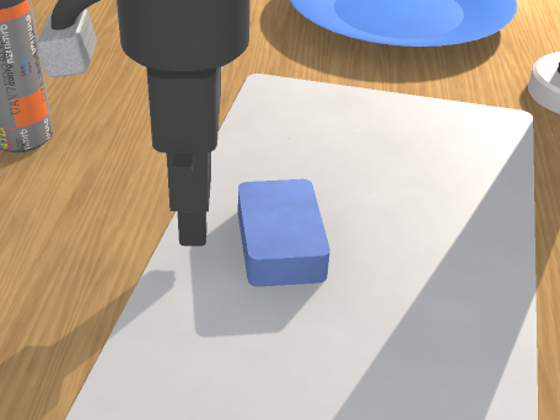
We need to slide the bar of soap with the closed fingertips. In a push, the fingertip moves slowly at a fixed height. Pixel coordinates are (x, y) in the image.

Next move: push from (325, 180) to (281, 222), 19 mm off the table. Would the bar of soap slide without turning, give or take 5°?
No
